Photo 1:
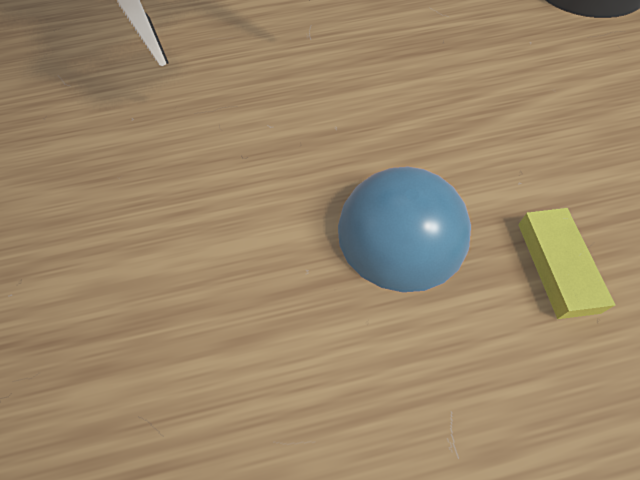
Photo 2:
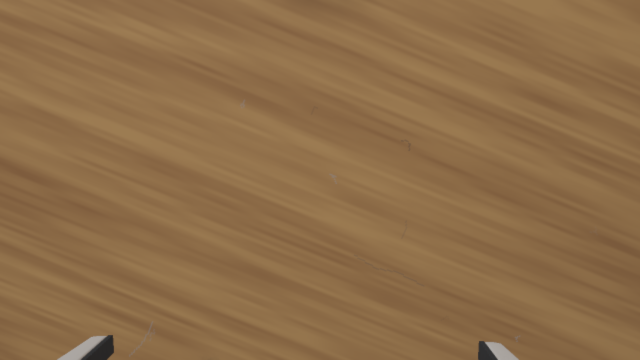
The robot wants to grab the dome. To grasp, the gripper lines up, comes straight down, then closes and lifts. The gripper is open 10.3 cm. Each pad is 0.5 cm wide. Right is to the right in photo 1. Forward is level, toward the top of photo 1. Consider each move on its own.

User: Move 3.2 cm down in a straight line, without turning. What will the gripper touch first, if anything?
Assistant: Nothing

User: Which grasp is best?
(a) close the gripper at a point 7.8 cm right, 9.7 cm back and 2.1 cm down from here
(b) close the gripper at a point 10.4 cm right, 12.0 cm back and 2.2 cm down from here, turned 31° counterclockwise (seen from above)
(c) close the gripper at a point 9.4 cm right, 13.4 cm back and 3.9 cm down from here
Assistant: (c)

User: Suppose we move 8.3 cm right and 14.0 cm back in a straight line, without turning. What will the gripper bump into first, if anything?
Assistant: Nothing

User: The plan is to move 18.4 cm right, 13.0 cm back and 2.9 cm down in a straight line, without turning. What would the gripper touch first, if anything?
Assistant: The dome
